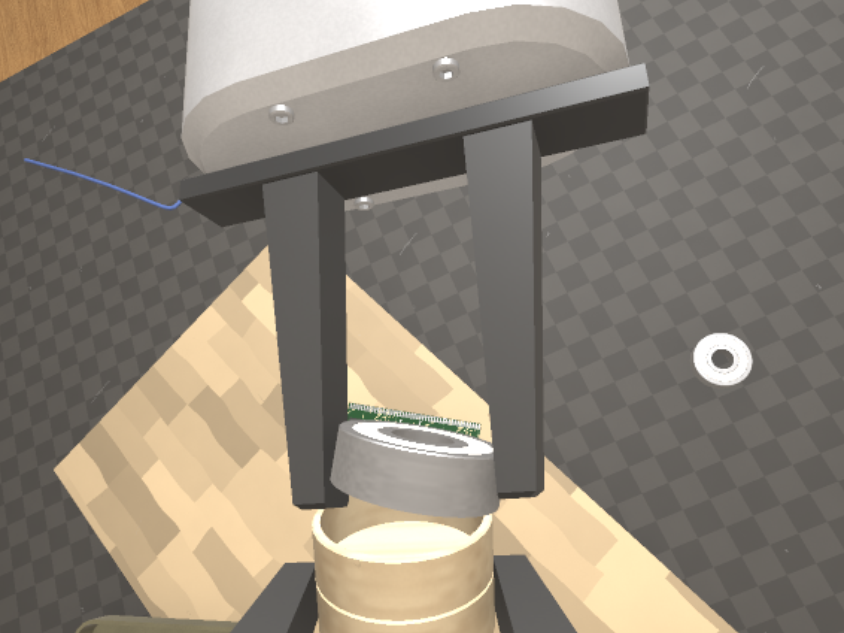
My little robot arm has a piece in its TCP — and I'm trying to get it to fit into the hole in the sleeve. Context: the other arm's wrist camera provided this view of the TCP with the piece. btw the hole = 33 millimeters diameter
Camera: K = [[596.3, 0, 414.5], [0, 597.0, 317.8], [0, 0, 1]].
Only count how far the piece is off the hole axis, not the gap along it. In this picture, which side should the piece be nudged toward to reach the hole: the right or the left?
It should be nudged toward the left.

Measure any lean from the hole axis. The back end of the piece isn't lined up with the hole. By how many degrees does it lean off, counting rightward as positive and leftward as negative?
+12°

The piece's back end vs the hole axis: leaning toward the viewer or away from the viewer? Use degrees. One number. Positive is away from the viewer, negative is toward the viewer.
10

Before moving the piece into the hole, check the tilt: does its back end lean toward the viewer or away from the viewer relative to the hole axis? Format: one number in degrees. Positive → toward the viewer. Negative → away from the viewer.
-10

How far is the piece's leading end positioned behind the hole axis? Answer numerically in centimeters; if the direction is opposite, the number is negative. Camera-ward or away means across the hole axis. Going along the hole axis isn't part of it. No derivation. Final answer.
-0.52

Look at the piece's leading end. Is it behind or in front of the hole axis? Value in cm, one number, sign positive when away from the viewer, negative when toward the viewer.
-0.52
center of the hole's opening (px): (402, 512)
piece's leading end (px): (414, 489)
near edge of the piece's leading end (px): (420, 514)
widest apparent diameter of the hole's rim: 164 px
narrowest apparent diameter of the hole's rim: 76 px
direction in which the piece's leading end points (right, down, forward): [-0.16, 0.99, -0.04]
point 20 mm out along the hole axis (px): (397, 417)
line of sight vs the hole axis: 64°
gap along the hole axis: 0.71 cm
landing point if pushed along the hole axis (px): (416, 524)
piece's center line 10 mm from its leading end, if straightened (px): (412, 439)
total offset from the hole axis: 0.58 cm
